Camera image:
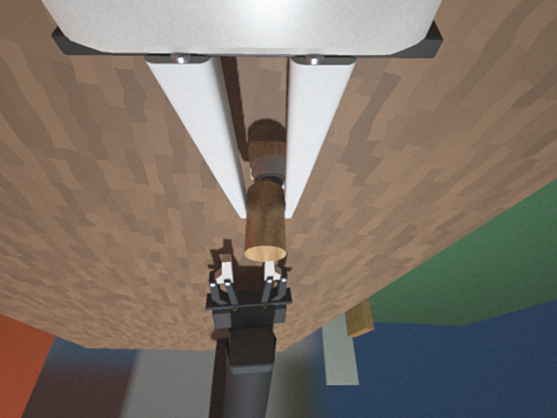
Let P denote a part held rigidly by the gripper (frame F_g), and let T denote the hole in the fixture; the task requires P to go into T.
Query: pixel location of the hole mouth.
(271, 182)

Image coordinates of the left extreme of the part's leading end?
(255, 184)

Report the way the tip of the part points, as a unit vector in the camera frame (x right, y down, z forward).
[-0.03, -0.86, 0.52]

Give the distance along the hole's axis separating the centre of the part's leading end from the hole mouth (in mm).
0.5 mm

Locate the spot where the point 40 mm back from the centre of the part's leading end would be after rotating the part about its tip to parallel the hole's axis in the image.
(263, 245)

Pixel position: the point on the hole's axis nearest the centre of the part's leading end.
(271, 183)

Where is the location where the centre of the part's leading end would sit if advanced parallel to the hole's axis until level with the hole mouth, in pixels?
(265, 184)

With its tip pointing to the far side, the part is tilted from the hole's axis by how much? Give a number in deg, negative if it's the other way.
3

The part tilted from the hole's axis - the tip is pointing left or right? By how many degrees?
left, 1 degree

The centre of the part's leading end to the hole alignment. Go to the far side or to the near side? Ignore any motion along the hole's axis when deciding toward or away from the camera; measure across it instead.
near side

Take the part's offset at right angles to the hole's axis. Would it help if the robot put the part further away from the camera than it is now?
No

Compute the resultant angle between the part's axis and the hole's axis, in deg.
3 degrees
